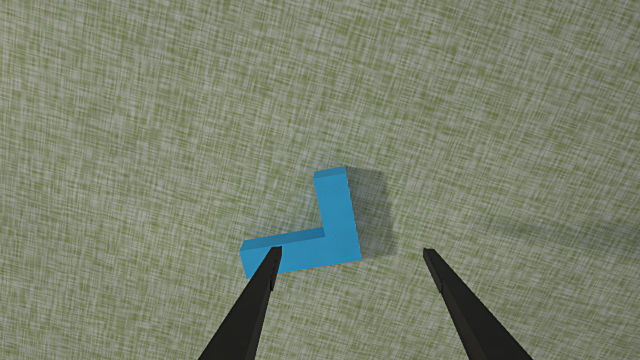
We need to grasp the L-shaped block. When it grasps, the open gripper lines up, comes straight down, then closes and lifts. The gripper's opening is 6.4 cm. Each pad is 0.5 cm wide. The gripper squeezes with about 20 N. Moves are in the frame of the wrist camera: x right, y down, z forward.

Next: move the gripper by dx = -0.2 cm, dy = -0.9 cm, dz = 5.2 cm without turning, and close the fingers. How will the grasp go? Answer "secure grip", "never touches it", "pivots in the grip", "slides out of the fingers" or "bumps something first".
never touches it

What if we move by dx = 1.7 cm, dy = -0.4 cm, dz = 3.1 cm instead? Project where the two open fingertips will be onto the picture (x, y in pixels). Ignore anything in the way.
[320, 233] and [441, 235]

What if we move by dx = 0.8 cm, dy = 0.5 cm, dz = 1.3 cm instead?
[301, 255] and [432, 257]
